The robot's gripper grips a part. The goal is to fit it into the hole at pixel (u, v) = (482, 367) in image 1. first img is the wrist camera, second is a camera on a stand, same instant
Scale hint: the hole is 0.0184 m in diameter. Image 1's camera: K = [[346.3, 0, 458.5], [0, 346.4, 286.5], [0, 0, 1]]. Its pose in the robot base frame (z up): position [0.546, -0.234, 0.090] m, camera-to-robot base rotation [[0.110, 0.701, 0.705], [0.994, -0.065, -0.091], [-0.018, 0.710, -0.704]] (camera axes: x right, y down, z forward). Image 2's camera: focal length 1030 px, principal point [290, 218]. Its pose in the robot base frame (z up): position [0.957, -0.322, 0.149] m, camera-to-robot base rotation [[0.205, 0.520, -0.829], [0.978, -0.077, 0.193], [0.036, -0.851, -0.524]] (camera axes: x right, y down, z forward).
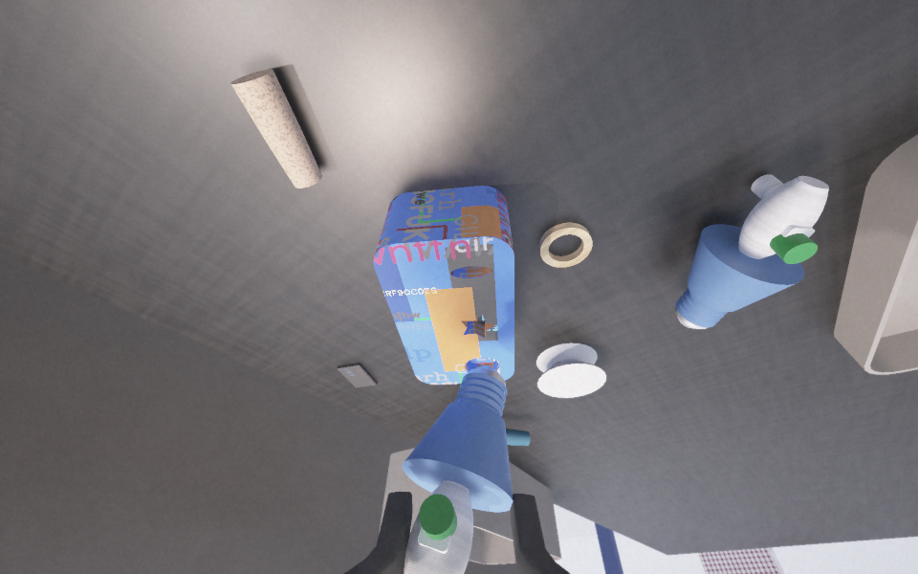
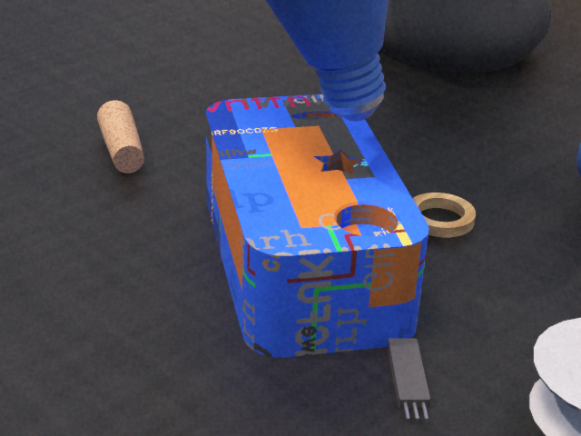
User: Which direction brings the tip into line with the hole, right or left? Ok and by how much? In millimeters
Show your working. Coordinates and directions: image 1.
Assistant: Tip at [488, 371], hole at [482, 367]
Gap along the axis ≈ 19.9 mm
Pushed straight in, it lands at [486, 334]
Its miss has a component of 5.8 px right
Scale that way ≈ 1.98 px/mm
Offset = 5.8 / 1.98 = 2.9 mm
Answer: 2.9 mm left
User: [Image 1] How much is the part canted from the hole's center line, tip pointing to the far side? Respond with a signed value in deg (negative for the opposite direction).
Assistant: +2
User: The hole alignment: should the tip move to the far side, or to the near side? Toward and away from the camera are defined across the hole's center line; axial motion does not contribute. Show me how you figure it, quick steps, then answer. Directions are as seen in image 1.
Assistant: Image 1: tip at [488, 371], hole at [482, 367]
Image 2: tip at [359, 114], hole at [367, 218]
Let g be the gap along the axis, d the offset away from image 1's camera, and s the offset to the right in image 1
s ≈ 2.9 mm
In image 1 it looks 1.7 mm out along the axis: 0.85 g + 0.52 d = 1.7
In image 2 it looks 31.8 mm out along the axis: 0.85 g - 0.5 d + 0.14 s = 31.8
Solving: g = 19.8 mm, d = -29.1 mm
Answer: Far side
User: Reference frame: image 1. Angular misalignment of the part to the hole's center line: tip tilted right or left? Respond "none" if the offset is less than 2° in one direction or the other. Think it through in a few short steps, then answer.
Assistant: Tip at [488, 371]
50 mm back along its center line: [453, 495]
If it were straight, that would be at [495, 503]
The difference has a component of 41.2 px left
At about 2.98 px/mm, that's 41.2 / 2.98 = 13.8 mm
Its rear end leans asin(13.8 / 50) = 16° that way, so its tip points right
Answer: Right
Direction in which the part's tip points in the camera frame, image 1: [0.30, -0.66, 0.69]
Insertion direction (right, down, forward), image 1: [0.02, -0.71, 0.70]
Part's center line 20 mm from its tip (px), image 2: [345, 56]
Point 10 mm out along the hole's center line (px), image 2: [369, 189]
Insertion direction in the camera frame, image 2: [-0.04, 0.85, 0.52]
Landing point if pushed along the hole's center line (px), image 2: [355, 170]
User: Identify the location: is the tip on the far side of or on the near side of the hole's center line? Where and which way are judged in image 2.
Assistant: Far side
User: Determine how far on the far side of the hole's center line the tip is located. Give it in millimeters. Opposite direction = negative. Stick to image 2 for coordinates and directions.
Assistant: +28.6
